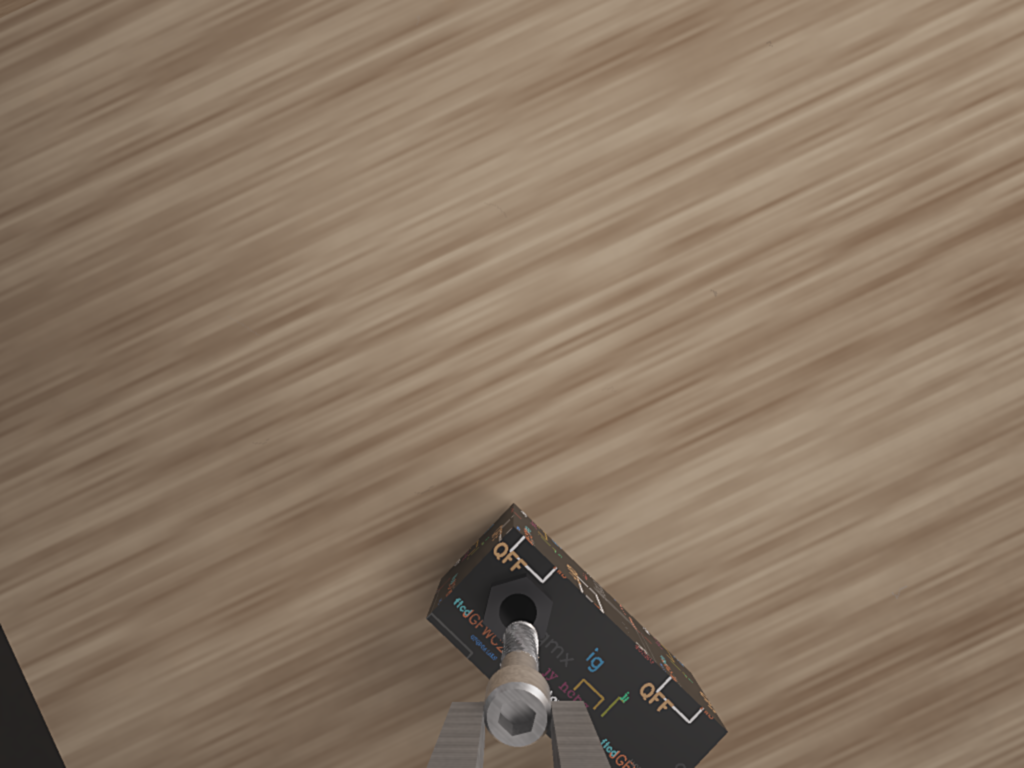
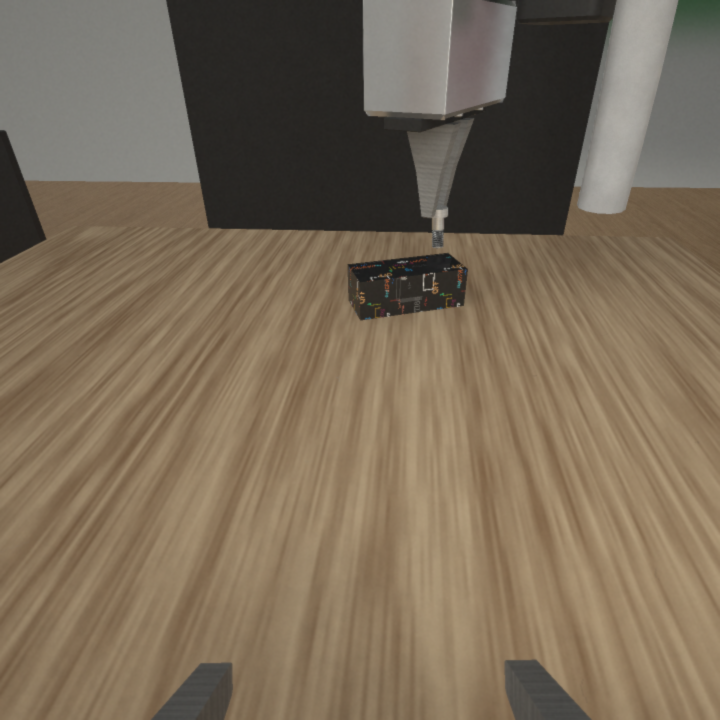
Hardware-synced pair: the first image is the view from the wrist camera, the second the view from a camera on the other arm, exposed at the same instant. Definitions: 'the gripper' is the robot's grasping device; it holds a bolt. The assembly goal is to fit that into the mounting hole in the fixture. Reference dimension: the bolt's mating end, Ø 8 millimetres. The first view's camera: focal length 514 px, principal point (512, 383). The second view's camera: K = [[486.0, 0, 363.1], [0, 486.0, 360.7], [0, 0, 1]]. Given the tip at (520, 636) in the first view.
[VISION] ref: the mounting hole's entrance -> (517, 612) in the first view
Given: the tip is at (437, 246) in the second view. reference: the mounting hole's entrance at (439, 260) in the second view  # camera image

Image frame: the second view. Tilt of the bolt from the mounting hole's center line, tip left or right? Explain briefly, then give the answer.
Tip at (437, 246)
20 mm back along its center line: (438, 216)
If it were straight, that would be at (439, 216)
The difference has a component of 1.8 px left
At about 1.56 px/mm, that's 1.8 / 1.56 = 1.2 mm
Its tail end leans asin(1.2 / 20) = 3° that way, so its tip points right
Answer: Right

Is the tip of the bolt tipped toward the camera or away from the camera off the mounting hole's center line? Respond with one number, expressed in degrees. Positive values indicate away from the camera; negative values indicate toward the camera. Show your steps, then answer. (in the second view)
If it were straight, the bolt would be seen about 71° from end-on
It's seen about 74° from end-on
Its tail end leans 74 - 71 = 3° away from the camera, so its tip points toward the camera
Answer: -3
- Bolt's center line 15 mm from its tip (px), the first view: (518, 678)
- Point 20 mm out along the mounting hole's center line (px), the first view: (518, 654)
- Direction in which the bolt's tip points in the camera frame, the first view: [0.04, -0.07, 1.00]
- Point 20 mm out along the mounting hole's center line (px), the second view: (441, 231)
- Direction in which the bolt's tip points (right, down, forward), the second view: [0.06, 0.88, 0.48]
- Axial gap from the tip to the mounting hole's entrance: 9.4 mm
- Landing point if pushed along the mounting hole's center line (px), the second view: (436, 260)
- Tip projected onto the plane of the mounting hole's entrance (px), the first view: (520, 618)

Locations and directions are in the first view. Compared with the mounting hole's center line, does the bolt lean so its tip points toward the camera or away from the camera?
Toward

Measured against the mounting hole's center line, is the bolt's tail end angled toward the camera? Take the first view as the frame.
No
